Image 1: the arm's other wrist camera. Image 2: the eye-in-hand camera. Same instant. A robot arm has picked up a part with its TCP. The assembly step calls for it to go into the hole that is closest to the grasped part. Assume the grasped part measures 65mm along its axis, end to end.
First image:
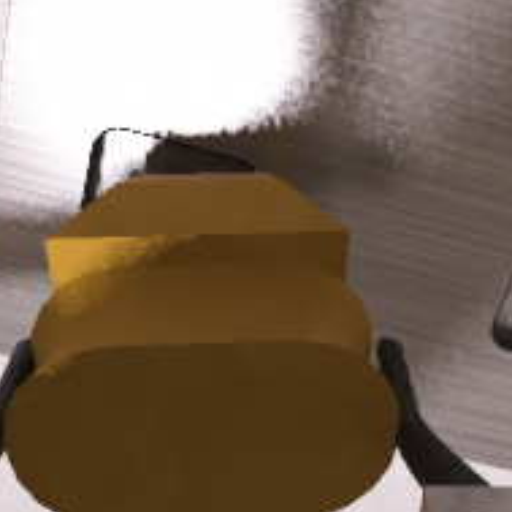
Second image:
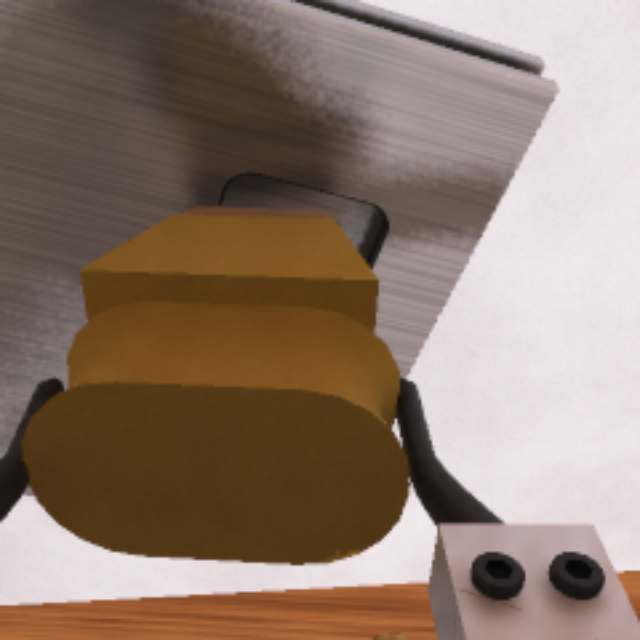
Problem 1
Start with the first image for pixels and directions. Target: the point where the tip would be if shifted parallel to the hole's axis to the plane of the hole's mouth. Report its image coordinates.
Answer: (204, 212)
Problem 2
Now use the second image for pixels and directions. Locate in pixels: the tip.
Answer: (259, 259)
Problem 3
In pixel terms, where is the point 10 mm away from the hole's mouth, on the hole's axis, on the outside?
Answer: (296, 270)
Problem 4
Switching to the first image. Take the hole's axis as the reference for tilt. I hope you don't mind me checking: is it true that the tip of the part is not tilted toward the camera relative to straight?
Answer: No
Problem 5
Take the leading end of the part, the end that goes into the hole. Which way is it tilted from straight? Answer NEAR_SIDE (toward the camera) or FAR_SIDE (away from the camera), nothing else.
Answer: NEAR_SIDE
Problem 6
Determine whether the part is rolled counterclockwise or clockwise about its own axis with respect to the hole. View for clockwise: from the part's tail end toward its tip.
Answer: Counterclockwise
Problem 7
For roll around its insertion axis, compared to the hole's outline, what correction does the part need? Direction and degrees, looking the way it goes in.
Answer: Clockwise 16°
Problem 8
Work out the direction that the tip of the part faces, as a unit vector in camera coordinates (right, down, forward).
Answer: [-0.07, -0.56, 0.82]
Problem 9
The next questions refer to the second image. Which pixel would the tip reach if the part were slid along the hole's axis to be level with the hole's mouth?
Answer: (261, 235)
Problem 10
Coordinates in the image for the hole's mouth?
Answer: (296, 242)
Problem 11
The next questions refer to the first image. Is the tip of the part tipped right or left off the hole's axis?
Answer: Left
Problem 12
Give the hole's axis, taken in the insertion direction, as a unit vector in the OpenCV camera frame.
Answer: [-0.02, -0.45, 0.89]
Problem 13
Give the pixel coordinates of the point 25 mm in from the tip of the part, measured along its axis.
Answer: (203, 288)
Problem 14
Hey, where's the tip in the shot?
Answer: (202, 225)
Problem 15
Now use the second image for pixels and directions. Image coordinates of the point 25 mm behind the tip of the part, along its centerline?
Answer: (246, 323)
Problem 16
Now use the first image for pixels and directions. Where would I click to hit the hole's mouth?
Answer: (169, 205)
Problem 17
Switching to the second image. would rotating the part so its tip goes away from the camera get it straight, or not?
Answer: no
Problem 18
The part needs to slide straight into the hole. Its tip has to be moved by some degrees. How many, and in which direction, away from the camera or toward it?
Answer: 8 degrees, toward the camera.
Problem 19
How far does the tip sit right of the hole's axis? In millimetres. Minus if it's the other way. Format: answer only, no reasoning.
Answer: -7.2
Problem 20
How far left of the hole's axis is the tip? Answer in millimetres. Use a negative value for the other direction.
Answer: 7.2
